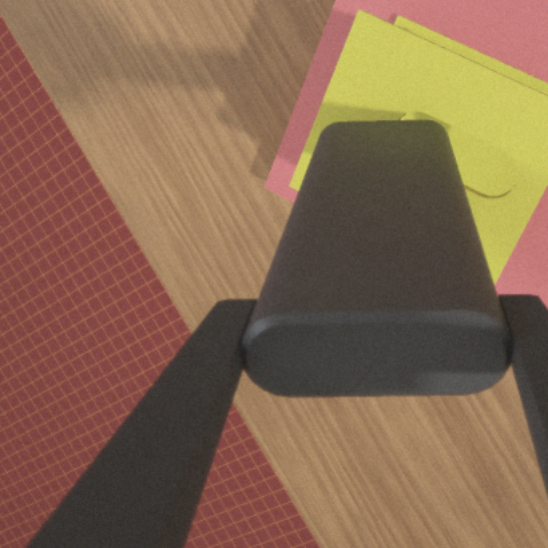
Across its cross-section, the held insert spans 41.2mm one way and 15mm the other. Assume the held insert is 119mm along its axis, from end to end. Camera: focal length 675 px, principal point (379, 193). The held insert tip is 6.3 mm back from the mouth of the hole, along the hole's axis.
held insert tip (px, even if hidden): (383, 142)
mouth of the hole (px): (453, 155)
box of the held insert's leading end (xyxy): [322, 122, 444, 162]
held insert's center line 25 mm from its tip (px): (382, 166)
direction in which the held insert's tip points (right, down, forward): [0.02, -0.34, 0.94]
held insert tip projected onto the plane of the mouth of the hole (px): (388, 139)

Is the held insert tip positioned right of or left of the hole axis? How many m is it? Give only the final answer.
0.0213 m left

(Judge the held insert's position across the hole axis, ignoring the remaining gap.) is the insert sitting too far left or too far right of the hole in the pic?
too far left

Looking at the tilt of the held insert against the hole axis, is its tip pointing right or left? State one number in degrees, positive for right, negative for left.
-15

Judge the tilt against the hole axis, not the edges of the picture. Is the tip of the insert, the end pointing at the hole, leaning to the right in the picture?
No

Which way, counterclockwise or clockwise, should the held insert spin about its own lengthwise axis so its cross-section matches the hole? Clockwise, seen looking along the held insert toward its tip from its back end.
clockwise

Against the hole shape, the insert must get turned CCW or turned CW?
CW

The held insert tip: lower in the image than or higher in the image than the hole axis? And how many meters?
0.0040 m higher

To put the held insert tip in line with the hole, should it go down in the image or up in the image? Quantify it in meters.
0.0040 m down

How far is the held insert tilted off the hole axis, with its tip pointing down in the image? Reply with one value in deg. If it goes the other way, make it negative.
-7
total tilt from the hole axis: 17 degrees
